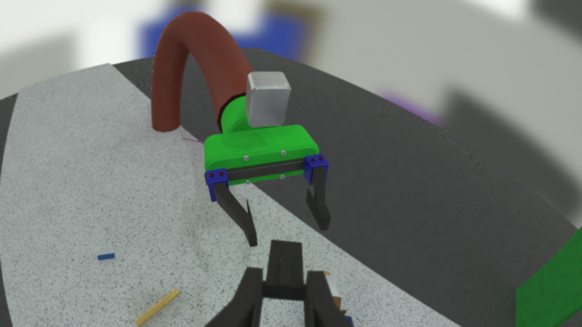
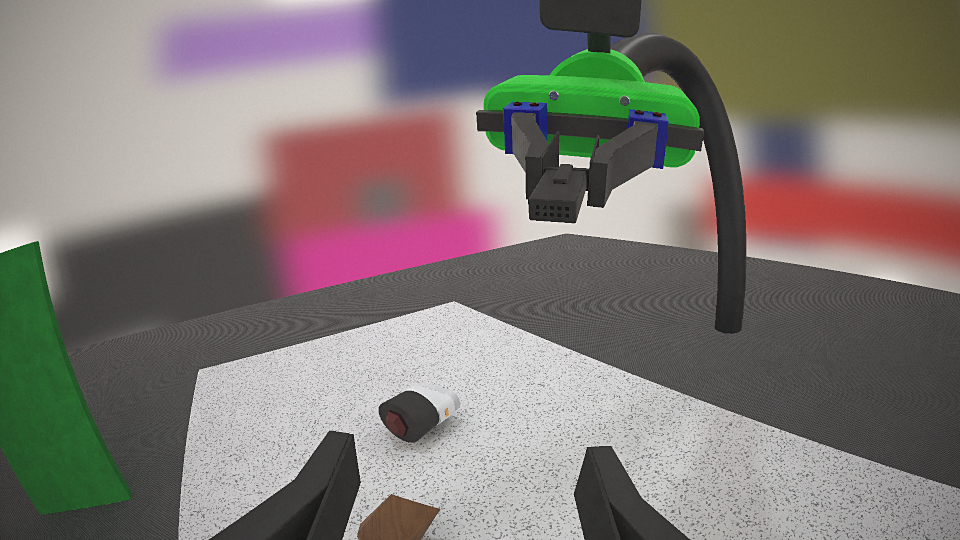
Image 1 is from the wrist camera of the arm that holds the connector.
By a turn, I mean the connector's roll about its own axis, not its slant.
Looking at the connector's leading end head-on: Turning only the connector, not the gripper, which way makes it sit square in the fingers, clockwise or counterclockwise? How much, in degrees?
3° clockwise

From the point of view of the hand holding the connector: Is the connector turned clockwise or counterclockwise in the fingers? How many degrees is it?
3° clockwise
